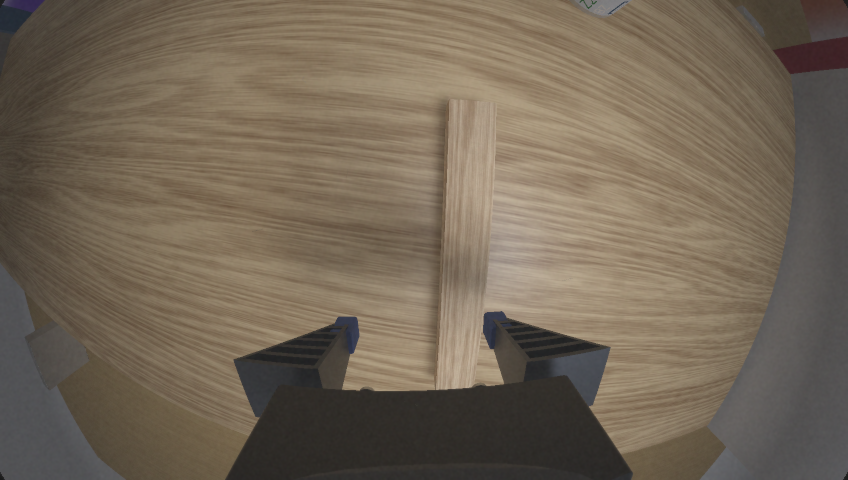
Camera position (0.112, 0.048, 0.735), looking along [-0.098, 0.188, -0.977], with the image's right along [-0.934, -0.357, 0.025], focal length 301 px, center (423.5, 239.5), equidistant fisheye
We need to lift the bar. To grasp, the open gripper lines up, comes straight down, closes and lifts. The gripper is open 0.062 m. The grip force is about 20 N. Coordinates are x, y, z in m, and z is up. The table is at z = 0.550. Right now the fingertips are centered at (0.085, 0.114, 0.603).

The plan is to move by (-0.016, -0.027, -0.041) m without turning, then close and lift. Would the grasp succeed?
Yes.

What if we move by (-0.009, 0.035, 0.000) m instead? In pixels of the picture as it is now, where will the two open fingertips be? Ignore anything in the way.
(357, 382) and (470, 379)

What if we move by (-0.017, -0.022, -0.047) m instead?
(407, 270) and (504, 266)

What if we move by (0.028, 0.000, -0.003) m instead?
(309, 305) and (431, 304)

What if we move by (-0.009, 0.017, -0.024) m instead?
(371, 336) and (475, 332)

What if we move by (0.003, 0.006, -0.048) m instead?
(365, 298) and (460, 295)

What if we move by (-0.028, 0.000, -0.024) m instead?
(412, 322) and (516, 316)
